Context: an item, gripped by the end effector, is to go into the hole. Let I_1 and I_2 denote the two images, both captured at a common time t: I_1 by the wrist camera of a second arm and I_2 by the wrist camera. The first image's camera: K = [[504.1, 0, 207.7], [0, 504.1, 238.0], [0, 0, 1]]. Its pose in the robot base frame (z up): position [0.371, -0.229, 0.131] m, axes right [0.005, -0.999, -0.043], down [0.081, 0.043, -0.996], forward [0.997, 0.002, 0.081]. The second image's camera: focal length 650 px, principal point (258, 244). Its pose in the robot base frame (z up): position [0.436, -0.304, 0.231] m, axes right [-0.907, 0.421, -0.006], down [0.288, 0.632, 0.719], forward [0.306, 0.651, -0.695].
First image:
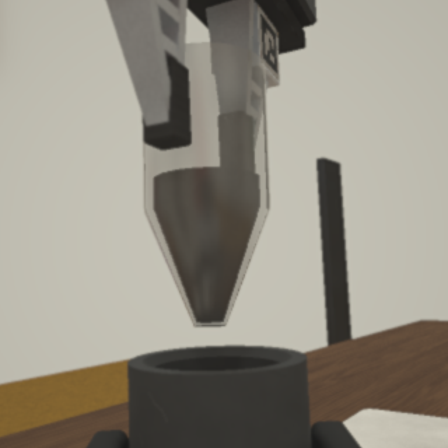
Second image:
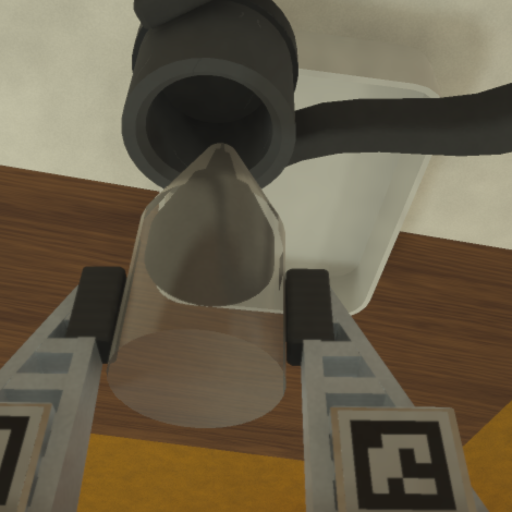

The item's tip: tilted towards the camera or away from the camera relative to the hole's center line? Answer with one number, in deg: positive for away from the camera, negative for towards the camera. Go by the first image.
-1.0

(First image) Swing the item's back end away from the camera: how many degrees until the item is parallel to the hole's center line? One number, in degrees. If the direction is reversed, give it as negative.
-1.0

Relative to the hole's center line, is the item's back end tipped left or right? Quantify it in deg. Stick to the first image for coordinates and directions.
right, 0.5 deg

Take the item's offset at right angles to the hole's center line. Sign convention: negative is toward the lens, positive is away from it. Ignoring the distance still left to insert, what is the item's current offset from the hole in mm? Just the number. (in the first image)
-2.8

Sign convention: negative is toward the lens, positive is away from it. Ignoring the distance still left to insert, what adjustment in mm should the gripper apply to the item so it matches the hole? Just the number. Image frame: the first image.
2.8

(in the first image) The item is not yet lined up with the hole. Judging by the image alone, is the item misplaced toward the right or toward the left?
Toward the left
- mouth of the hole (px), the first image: (217, 357)
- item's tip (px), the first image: (210, 325)
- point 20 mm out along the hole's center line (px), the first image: (213, 265)
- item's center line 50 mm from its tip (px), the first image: (204, 99)
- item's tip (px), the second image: (221, 156)
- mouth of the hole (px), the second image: (208, 136)
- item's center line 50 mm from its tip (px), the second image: (200, 349)
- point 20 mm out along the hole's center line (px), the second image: (202, 196)
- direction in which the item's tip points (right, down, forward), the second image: [0.03, -0.71, 0.70]
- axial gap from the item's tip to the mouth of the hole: 7.1 mm
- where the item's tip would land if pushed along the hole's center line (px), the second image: (222, 136)
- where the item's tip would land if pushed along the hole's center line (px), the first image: (211, 359)

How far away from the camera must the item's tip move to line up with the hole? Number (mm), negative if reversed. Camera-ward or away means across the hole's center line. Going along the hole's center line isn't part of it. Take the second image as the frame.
0.4
